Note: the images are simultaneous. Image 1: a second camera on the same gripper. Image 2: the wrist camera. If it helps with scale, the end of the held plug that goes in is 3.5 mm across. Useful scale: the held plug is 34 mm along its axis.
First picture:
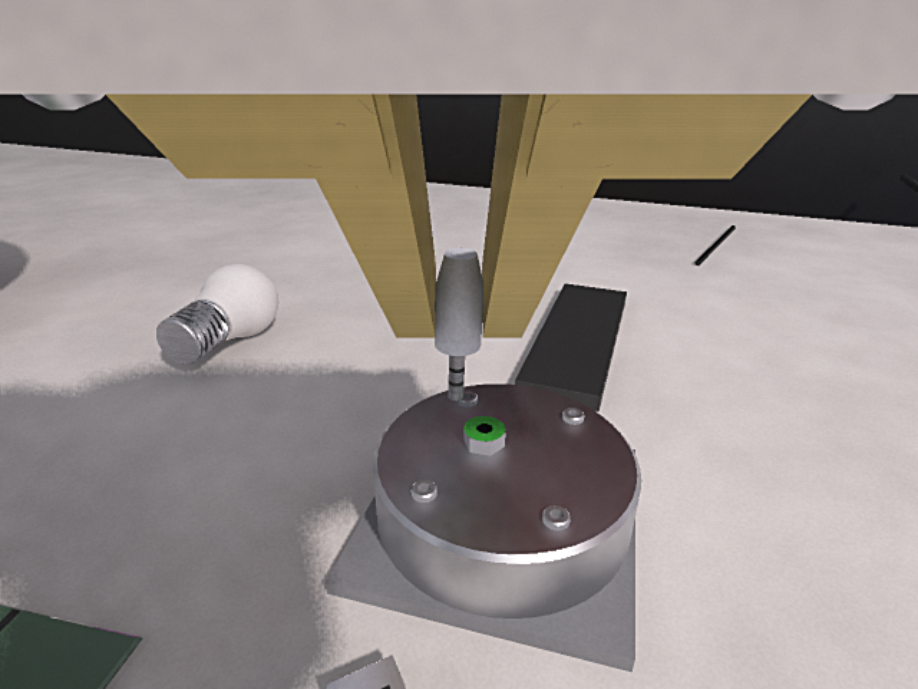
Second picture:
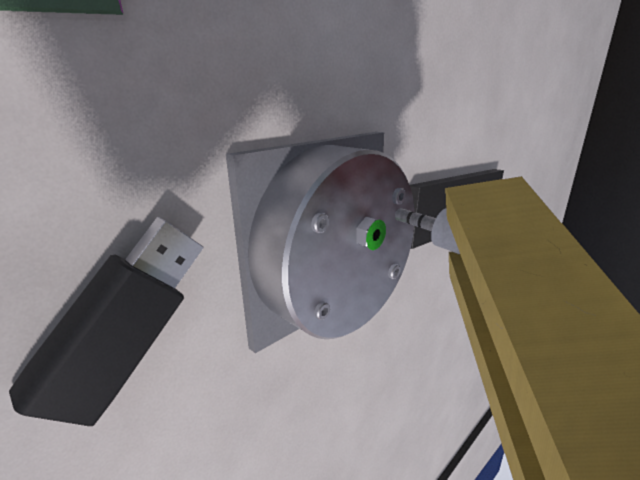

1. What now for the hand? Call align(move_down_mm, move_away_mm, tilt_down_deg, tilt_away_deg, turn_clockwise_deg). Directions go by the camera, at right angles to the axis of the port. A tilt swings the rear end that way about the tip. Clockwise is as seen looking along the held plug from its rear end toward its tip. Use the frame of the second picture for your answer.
align(7.5, 1.2, -2, 0, 0)
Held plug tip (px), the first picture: (455, 397)
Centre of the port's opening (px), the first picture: (484, 428)
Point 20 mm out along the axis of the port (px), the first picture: (487, 351)
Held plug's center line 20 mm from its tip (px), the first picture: (458, 319)
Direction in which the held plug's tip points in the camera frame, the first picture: [-0.03, 0.87, 0.50]
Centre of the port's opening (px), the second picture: (376, 235)
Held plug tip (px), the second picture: (397, 213)
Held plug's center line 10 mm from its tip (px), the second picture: (428, 223)
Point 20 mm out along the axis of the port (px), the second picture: (437, 254)
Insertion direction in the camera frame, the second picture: [-0.69, -0.27, 0.67]
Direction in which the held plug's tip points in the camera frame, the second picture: [-0.68, -0.31, 0.66]
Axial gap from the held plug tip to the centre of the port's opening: 5.7 mm
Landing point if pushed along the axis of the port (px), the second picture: (381, 209)
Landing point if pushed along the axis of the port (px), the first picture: (455, 418)

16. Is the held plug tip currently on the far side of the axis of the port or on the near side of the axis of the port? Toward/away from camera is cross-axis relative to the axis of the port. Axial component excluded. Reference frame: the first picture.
Far side

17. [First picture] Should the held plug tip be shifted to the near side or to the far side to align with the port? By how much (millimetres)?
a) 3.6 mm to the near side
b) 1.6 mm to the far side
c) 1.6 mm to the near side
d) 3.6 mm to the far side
a
